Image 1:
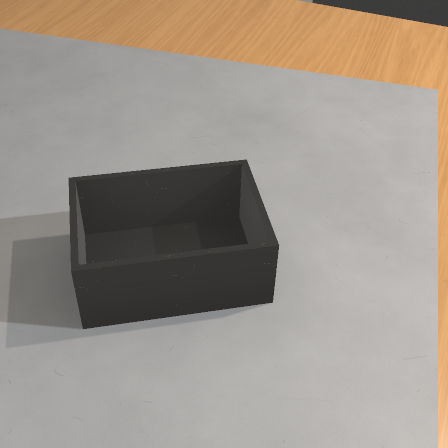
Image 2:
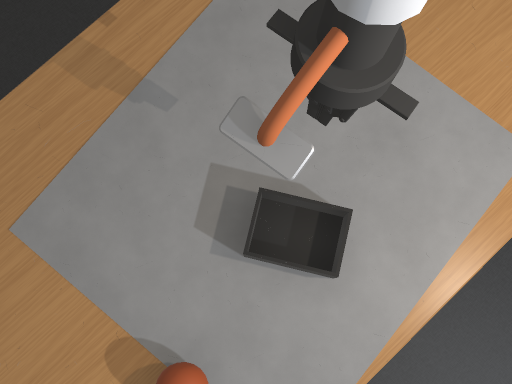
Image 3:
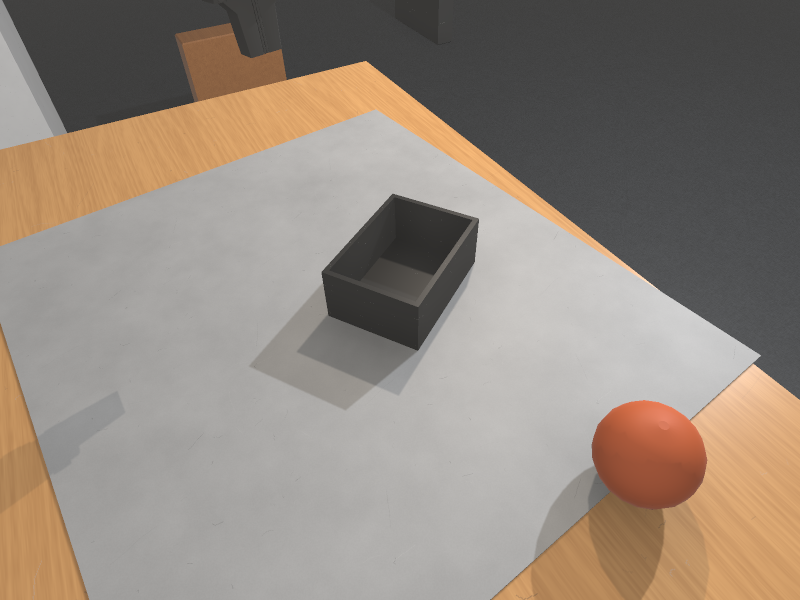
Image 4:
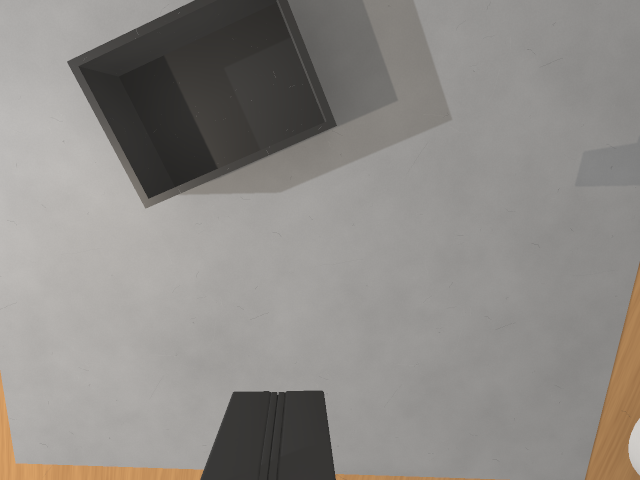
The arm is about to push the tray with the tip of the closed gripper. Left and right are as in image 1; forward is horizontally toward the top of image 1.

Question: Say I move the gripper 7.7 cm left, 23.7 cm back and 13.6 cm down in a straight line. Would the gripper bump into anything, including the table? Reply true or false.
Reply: false
